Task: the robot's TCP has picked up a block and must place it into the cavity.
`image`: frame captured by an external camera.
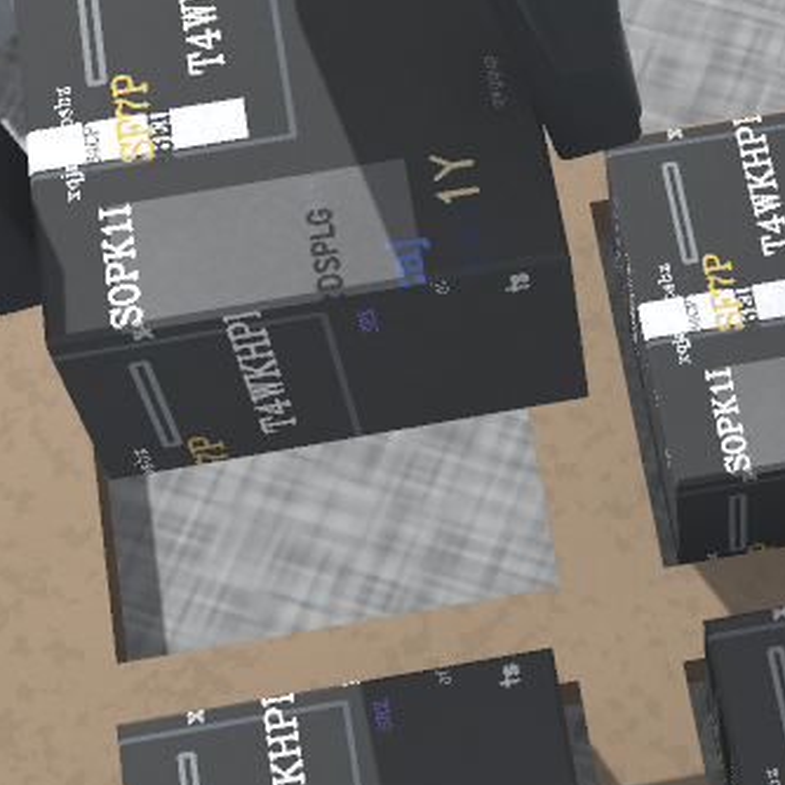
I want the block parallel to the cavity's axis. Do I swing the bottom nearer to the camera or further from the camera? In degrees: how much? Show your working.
Bottom at (323, 249)
20 mm back along its center line: (282, 104)
If it were straight, that would be at (284, 116)
The difference has a component of 12.7 px further from the camera
At about 9.88 px/mm, that's 12.7 / 9.88 = 1.3 mm
Its tail end leans asin(1.3 / 20) = 4° that way, so its bottom points nearer to the camera
Answer: 4° further
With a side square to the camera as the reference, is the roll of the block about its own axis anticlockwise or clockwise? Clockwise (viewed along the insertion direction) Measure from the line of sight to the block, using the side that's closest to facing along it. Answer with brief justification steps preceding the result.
Across its bottom, its midline runs from (97, 287) to (545, 212)
Square to the camera, that would run from (99, 304) to (540, 195)
So it's rolled about 6° clockwise
Answer: Clockwise
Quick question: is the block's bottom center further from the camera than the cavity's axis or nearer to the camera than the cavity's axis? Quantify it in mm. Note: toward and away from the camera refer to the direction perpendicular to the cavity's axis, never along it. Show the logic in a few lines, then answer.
Bottom at (323, 249), cavity at (312, 431)
Gap along the axis ≈ 39.6 mm
Pushed straight in, it lands at (383, 456)
Its miss has a component of 43.1 px nearer to the camera
Scale that way ≈ 8.21 px/mm
Offset = 43.1 / 8.21 = 5.2 mm
Answer: 5.2 mm nearer
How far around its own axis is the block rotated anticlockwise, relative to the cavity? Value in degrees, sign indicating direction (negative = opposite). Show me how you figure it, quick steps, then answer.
Across its bottom, its midline runs from (97, 287) to (545, 212)
Matched to the cavity, that would run from (96, 285) to (545, 213)
So it's rolled about 0°
Answer: 0
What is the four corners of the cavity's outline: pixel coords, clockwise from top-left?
(75, 284), (492, 217), (561, 586), (116, 664)
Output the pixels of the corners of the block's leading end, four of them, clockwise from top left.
(78, 111), (510, 42), (582, 396), (116, 477)
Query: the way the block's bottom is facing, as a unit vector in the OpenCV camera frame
[-0.01, 0.43, 0.90]
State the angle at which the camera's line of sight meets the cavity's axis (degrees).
30
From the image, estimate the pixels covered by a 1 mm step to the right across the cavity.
9.4
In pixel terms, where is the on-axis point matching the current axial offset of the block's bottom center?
(240, 222)
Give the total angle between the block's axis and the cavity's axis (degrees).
4
